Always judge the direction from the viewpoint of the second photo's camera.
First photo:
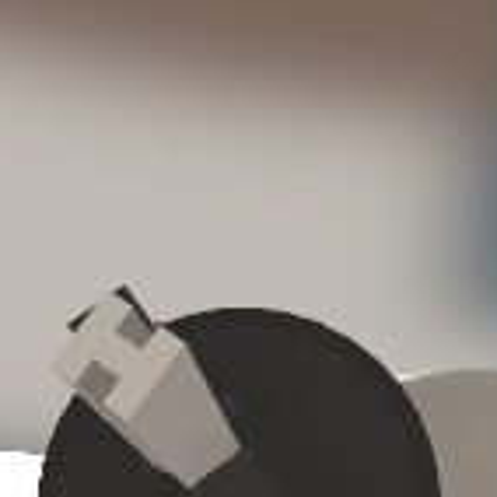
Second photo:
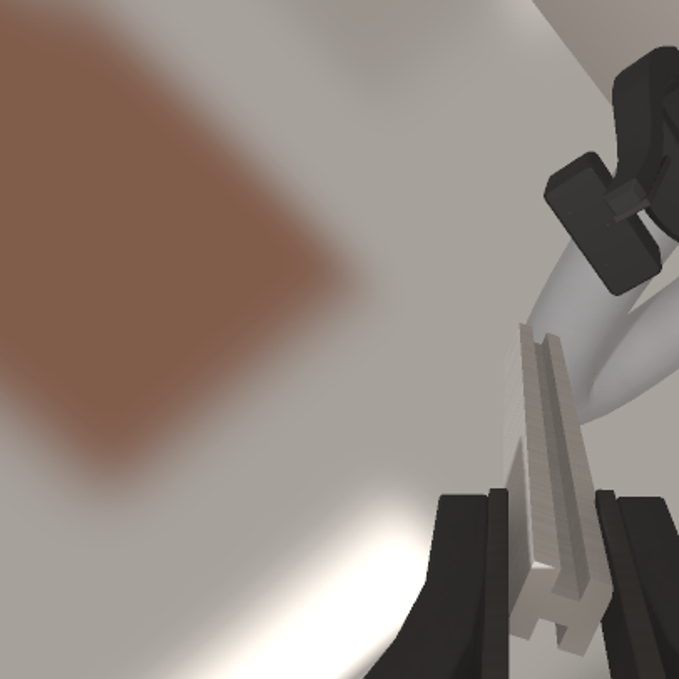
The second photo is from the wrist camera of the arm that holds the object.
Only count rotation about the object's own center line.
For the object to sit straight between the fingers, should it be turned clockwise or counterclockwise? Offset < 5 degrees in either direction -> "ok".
Counterclockwise

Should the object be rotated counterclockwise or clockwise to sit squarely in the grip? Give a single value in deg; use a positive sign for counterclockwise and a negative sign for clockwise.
19

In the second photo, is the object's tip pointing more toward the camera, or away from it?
Away
